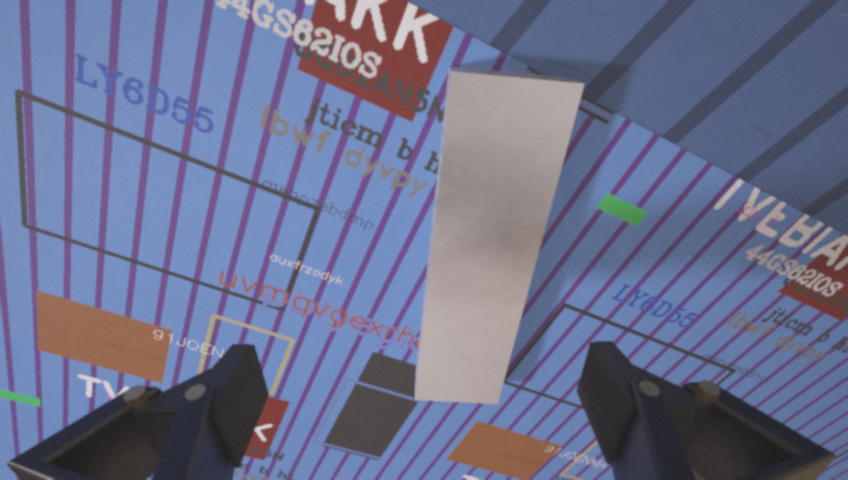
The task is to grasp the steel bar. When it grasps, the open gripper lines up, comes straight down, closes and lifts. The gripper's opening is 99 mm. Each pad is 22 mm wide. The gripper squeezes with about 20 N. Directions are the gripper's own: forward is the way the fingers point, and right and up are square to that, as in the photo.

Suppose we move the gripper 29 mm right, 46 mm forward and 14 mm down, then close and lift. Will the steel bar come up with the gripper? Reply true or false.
true
